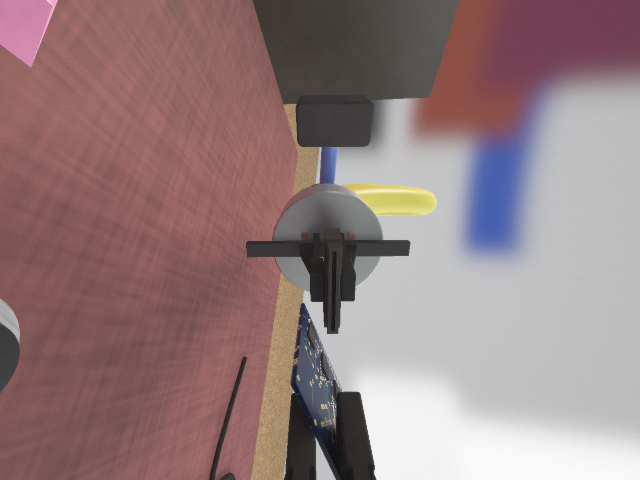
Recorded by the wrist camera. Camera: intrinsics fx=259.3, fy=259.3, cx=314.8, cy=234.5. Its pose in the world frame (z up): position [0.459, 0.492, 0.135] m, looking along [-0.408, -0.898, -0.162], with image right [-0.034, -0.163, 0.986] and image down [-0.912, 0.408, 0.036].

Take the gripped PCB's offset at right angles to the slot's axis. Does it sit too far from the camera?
Yes.

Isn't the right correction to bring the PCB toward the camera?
Yes

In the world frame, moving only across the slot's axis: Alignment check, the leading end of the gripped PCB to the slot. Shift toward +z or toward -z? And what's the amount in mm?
7 mm +z

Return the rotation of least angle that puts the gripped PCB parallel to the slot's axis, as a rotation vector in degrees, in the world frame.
[0, -2, 9]

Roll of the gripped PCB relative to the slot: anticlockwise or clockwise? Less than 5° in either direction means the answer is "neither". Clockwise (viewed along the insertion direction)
anticlockwise

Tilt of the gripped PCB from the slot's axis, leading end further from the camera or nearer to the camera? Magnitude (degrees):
9° further

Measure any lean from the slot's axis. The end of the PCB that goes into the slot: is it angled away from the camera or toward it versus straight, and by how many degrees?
Away from the camera, 9°

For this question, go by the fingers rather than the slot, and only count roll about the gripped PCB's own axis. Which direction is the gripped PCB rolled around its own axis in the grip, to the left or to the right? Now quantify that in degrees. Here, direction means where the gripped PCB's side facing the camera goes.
21° left

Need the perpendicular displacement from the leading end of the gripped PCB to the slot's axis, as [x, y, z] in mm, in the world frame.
[15.3, -2.4, 6.6]

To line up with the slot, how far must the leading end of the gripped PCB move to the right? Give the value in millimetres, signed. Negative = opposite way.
8

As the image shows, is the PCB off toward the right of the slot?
No

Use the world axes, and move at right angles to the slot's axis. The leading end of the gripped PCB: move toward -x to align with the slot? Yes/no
no
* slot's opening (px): [333, 293]
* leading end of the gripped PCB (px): [321, 347]
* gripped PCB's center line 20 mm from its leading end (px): [323, 378]
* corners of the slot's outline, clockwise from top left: [332, 251], [336, 251], [334, 331], [331, 331]
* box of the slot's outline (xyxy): [331, 251, 336, 331]
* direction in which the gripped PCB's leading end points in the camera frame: [0.00, -0.18, 0.98]
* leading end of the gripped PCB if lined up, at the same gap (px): [336, 318]
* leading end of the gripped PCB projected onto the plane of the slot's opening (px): [320, 319]
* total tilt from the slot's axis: 9°
